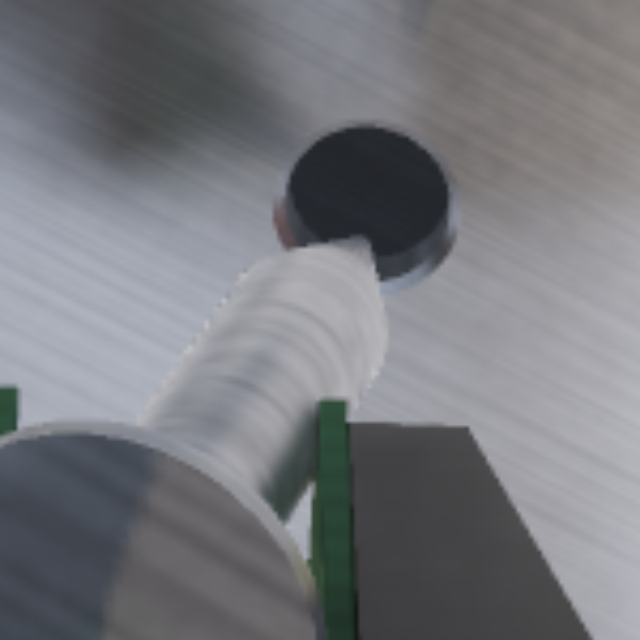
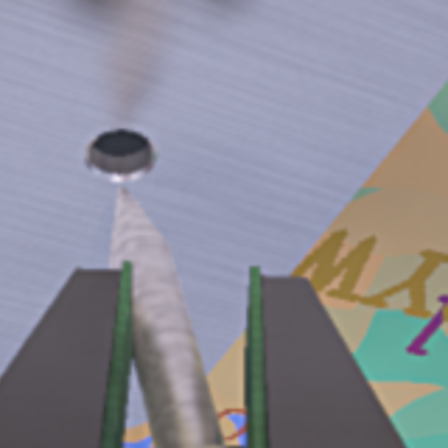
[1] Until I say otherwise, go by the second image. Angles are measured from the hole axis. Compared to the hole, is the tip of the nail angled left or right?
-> Left.
